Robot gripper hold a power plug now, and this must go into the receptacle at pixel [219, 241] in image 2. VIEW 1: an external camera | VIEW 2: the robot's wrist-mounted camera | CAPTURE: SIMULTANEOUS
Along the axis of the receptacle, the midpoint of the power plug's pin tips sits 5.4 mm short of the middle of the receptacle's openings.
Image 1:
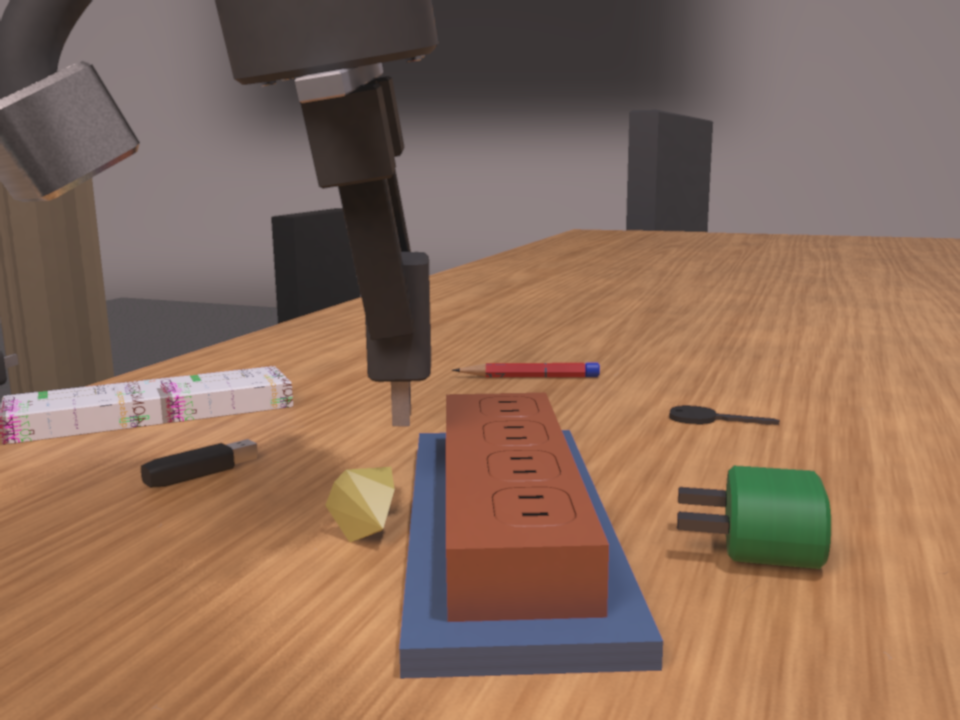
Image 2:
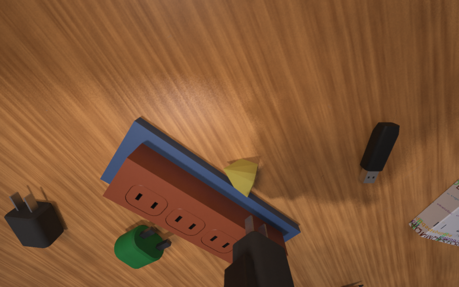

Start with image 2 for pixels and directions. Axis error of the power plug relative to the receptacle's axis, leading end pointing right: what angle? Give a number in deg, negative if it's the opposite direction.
0
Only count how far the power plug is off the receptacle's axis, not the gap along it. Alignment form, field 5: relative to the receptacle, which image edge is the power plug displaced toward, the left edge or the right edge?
Right edge
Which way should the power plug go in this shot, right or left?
It should go left.
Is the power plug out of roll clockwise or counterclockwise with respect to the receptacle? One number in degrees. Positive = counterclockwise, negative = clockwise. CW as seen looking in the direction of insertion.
0
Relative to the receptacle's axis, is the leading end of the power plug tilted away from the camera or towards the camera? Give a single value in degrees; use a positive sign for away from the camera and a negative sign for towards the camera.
0
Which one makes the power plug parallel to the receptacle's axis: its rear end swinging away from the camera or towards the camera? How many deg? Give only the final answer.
0 degrees
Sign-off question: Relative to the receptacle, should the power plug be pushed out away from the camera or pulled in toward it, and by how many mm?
Out away from the camera, 31.1 mm
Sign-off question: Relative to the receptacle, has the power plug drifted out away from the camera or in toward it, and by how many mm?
In toward the camera, 31.1 mm
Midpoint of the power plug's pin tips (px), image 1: (402, 420)
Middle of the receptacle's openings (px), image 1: (515, 432)
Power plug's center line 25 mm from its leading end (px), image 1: (399, 353)
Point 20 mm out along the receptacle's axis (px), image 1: (515, 379)
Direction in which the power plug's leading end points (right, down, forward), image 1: [0.01, 0.97, 0.23]
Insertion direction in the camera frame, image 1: [0.01, 0.97, 0.23]
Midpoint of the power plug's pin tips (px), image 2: (255, 221)
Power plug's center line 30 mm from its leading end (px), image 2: (261, 267)
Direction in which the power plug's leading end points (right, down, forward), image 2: [0.05, -0.45, 0.89]
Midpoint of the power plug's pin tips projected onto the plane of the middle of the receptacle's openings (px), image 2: (254, 215)
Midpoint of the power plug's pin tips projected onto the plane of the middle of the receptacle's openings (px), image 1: (402, 434)
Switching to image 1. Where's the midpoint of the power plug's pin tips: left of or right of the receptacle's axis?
Left
